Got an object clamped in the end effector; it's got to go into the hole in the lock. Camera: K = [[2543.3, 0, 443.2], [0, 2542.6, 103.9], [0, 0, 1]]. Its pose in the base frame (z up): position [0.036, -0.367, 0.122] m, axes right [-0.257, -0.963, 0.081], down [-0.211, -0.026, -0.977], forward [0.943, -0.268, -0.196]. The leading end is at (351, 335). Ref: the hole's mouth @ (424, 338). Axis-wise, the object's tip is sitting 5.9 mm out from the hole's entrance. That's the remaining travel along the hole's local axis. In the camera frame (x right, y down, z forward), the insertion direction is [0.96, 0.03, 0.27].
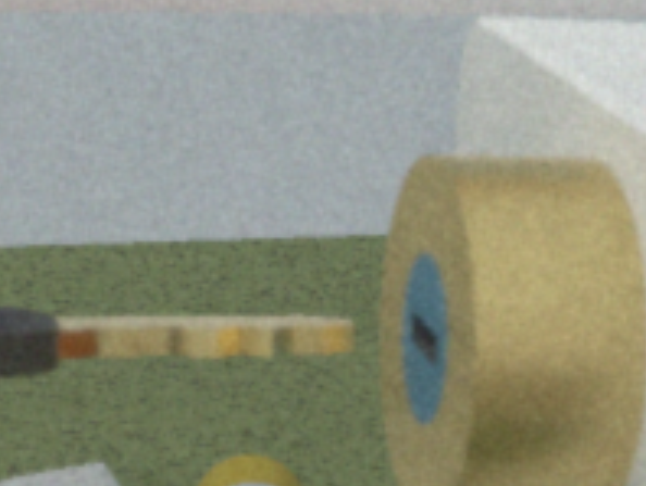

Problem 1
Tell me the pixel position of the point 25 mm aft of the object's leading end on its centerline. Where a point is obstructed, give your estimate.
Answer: (41, 339)
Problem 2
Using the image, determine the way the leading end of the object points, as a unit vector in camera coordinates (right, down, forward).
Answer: [0.94, 0.02, 0.34]
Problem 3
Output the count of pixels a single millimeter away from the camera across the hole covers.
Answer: 3.2
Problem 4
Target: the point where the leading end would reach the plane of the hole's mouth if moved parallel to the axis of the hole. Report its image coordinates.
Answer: (422, 335)
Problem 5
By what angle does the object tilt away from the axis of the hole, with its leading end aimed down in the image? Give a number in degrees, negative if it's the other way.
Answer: -1
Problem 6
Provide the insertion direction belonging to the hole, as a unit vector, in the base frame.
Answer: [0.00, -1.00, 0.00]
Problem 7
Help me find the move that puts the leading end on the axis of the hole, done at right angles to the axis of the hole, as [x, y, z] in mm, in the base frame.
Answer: [-0.7, 0.0, 0.0]
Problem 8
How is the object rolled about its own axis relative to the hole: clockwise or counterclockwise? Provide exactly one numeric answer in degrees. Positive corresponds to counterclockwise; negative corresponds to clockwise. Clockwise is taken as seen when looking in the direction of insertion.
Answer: 9
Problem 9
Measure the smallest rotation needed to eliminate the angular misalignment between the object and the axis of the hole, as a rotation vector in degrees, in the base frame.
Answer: [0, 0, -4]
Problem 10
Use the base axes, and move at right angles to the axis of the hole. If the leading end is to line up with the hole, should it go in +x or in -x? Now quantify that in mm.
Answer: -x, 1 mm
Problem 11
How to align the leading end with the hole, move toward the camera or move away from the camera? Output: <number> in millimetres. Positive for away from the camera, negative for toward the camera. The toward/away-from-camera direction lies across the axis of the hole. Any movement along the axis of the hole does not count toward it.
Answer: -1
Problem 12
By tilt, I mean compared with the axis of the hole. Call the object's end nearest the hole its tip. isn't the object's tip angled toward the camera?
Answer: no
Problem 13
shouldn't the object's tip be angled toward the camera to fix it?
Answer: yes
